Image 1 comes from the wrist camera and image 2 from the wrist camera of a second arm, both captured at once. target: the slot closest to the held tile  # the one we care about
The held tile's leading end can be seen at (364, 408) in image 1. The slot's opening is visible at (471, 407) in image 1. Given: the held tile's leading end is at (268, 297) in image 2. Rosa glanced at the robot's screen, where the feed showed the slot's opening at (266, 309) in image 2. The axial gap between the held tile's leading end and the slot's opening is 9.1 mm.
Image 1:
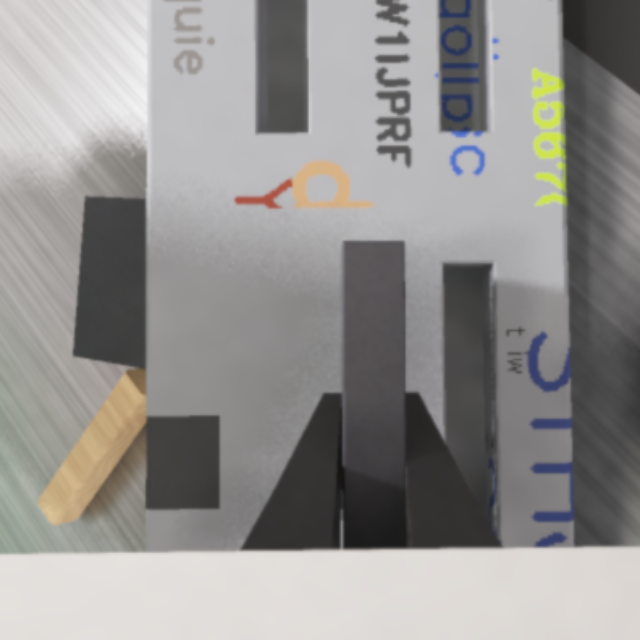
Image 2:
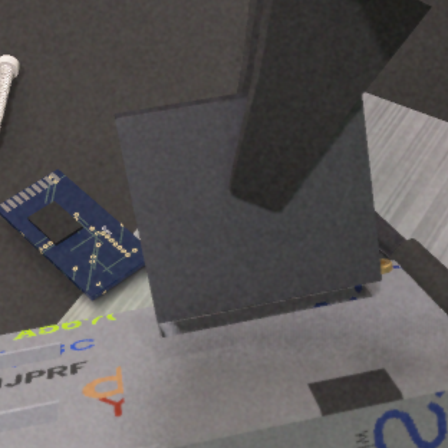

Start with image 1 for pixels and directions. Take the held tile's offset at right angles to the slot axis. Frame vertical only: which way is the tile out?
Toward the top
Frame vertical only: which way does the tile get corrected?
Toward the bottom
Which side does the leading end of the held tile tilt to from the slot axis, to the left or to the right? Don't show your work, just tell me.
Left
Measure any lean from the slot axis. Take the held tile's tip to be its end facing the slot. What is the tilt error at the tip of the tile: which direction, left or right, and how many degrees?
Left, 2°
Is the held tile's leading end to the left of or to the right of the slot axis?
Left
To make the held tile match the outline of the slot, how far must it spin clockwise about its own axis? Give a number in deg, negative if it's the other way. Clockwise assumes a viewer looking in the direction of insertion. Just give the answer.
0
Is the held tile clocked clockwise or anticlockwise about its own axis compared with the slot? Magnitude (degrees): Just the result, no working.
0°
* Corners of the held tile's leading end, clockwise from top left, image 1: (341, 259), (386, 258), (388, 561), (342, 562)
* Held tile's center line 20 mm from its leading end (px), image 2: (253, 198)
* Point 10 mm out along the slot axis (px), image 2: (259, 265)
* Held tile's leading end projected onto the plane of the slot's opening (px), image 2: (275, 339)
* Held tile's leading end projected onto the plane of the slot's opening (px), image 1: (365, 402)
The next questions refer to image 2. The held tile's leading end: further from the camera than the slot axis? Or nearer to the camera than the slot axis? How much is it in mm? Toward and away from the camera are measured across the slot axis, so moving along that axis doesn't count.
16.9 mm nearer
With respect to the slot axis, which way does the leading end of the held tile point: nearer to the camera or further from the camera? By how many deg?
2° nearer
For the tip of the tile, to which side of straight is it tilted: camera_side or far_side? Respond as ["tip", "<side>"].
["tip", "camera_side"]
